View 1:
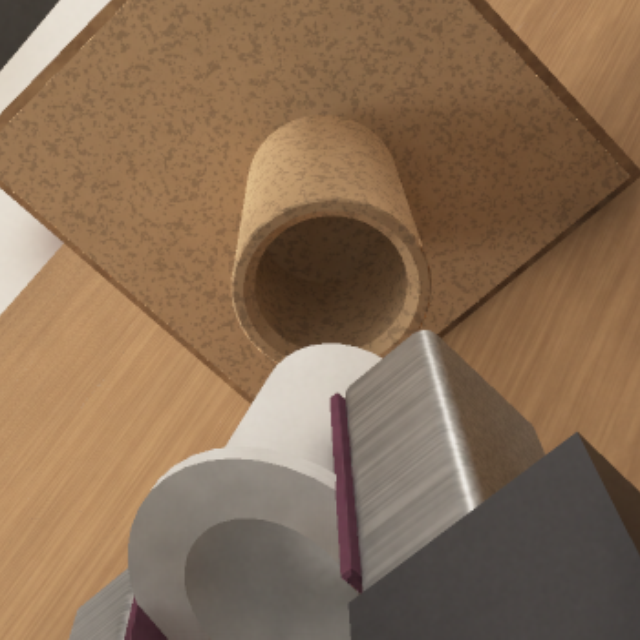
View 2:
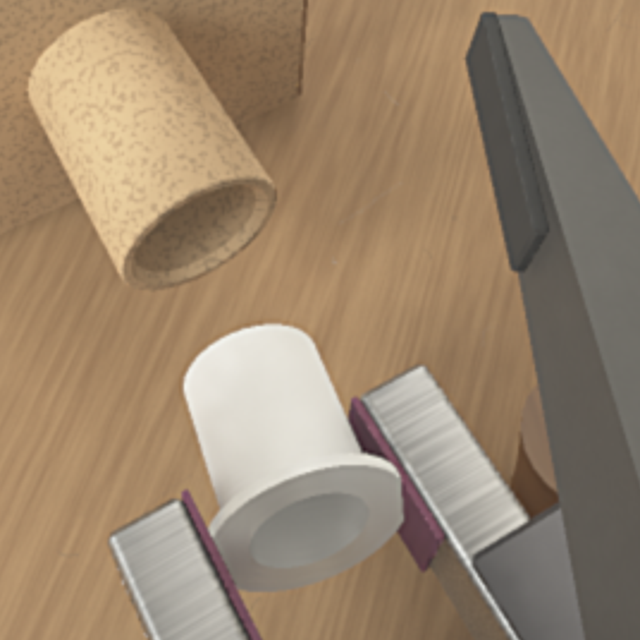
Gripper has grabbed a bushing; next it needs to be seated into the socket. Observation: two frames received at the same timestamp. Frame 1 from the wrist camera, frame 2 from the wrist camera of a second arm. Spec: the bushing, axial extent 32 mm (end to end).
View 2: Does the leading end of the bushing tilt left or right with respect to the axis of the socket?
right
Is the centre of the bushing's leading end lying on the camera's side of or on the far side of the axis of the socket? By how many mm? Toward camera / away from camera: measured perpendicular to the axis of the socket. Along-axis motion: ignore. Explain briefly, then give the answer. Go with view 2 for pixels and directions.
View 2: leading end at (250, 372), socket at (201, 236)
View 1: leading end at (344, 424), socket at (331, 291)
Let g be the gap along the axis, d the offset away from view 2's camera, and s the offset to the right in view 2
s ≈ -4.9 mm
In view 2 it looks 26.2 mm out along the axis: 0.9 g + 0.43 d + 0.01 s = 26.2
In view 1 it looks 0.4 mm across the axis (right is positive): 0.78 d + 0.63 s = 0.4
Solving: g = 27.0 mm, d = 4.5 mm
So: far side, 4.5 mm
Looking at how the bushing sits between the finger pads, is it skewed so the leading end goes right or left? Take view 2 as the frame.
right
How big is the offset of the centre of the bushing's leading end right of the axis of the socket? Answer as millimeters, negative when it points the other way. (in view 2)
-4.9
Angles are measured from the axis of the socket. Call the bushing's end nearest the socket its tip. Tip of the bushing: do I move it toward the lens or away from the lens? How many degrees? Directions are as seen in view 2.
Toward the lens, 16°
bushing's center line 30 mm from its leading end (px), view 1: (277, 587)
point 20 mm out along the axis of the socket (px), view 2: (250, 320)
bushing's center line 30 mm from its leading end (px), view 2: (305, 520)
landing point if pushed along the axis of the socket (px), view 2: (185, 257)
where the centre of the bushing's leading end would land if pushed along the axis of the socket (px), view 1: (336, 323)
